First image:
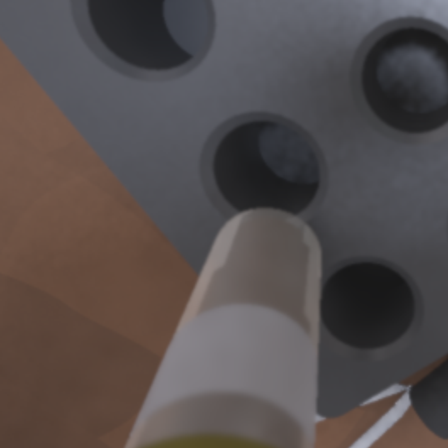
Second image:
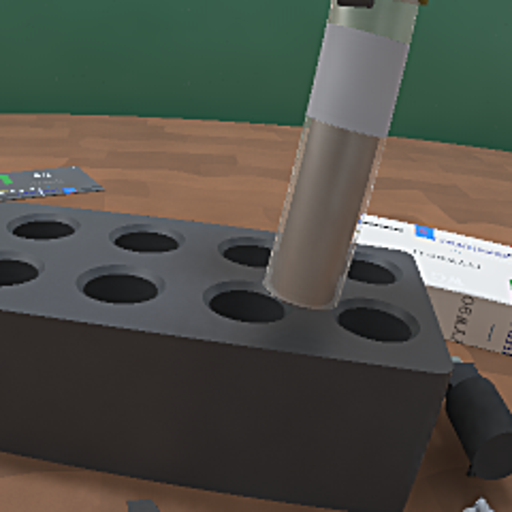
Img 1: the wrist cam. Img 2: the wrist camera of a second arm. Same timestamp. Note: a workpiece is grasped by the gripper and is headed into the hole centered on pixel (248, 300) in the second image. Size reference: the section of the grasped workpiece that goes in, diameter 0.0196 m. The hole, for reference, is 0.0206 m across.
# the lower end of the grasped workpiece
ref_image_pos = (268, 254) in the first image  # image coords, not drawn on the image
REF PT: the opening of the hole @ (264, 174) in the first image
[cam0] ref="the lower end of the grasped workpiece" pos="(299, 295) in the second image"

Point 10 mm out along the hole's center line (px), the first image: (252, 184)
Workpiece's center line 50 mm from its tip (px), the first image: (238, 389)
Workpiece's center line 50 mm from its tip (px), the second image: (352, 101)
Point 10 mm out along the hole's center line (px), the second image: (252, 266)
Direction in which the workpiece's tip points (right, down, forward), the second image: [-0.17, 0.89, 0.43]
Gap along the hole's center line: 6.9 mm
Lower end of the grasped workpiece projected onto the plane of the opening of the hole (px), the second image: (295, 319)
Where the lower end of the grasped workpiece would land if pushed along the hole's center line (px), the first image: (276, 244)
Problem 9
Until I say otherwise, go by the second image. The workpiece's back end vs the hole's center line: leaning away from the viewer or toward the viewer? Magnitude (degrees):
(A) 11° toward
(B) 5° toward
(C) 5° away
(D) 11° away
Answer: C
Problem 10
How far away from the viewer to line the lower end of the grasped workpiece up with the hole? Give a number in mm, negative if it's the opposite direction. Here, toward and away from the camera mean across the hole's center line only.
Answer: +6.6
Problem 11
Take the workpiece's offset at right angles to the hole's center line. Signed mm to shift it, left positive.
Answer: 13.1 mm
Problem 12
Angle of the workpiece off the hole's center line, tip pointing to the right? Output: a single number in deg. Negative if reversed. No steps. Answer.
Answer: -7
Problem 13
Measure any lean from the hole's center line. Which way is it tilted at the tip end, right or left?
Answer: left
